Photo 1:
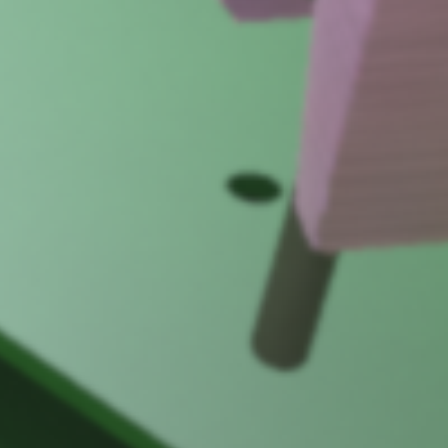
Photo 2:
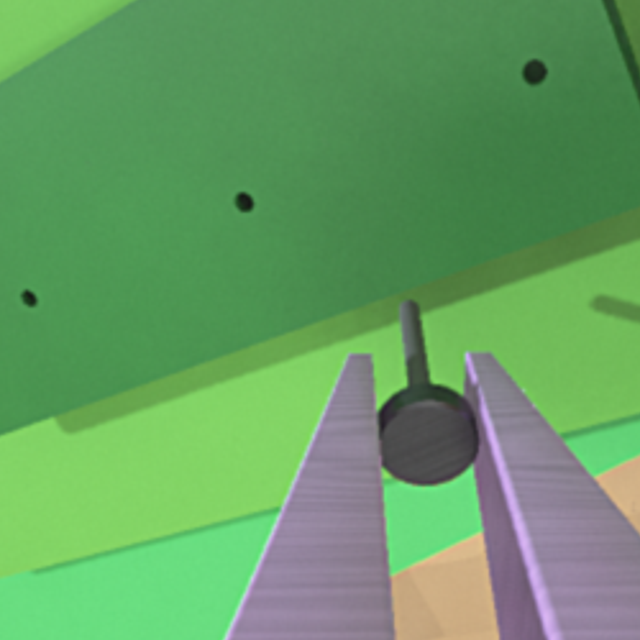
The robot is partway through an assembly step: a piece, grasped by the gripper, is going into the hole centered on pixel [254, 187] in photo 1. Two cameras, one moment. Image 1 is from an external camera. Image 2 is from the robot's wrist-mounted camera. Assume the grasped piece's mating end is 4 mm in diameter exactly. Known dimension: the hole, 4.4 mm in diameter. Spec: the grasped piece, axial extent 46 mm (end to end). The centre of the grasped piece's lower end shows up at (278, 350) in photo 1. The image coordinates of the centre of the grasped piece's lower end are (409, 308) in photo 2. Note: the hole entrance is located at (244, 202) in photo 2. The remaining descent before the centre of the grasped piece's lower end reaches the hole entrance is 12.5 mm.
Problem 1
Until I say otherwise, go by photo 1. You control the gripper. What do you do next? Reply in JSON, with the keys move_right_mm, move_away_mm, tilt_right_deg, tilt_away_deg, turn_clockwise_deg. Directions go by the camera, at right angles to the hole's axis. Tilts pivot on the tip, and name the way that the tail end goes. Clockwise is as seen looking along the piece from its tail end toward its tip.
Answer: {"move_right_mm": -2.9, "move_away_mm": 40.0, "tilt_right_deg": -6, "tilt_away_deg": 17, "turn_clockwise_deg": 0}

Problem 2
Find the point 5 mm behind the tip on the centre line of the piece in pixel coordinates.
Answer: (292, 303)

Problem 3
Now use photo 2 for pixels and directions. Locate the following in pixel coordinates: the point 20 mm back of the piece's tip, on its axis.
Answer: (416, 361)

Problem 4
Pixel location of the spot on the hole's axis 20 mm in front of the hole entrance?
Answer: (203, 239)

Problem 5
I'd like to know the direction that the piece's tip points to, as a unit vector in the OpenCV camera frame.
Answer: [0.00, -0.56, 0.83]

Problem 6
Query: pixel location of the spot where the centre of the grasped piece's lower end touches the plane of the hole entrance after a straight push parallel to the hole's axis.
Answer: (425, 282)
